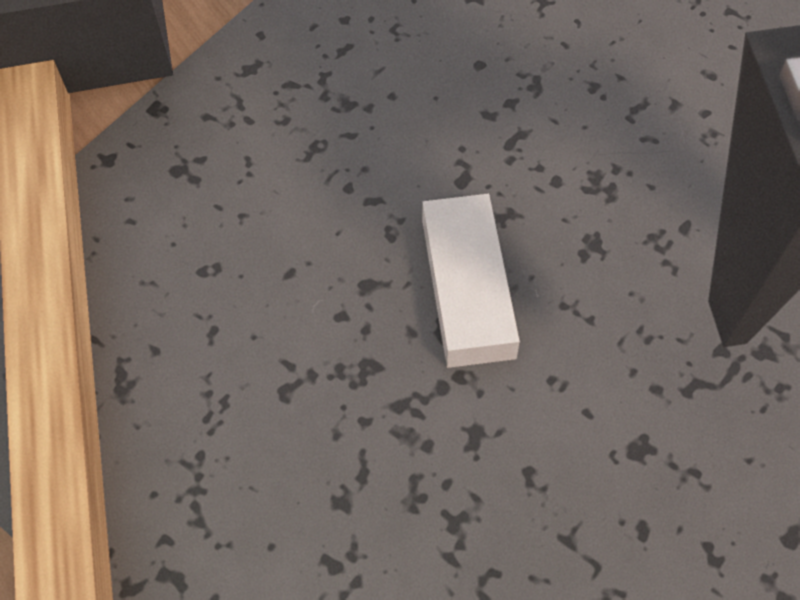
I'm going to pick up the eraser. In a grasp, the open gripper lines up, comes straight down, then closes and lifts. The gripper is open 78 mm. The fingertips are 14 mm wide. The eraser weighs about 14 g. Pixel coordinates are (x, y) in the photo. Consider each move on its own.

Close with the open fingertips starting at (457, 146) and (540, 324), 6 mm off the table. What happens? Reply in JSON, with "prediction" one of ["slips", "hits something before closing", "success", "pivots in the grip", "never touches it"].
{"prediction": "slips"}

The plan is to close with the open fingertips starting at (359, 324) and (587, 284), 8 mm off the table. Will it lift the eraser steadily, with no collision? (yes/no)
yes

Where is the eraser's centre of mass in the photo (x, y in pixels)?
(468, 278)

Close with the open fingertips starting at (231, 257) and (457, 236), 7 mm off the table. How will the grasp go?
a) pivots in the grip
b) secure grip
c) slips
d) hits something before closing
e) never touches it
d

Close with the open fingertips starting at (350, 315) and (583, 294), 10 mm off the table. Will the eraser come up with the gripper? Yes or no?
Yes

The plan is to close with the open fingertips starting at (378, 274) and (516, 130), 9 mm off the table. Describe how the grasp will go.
It slips out as the fingers close.

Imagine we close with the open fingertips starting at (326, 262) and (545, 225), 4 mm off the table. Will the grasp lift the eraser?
Yes.

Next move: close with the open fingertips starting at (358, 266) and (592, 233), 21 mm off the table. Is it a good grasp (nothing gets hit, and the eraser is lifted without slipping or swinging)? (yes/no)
no

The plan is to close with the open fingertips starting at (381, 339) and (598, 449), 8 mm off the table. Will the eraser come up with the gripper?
No
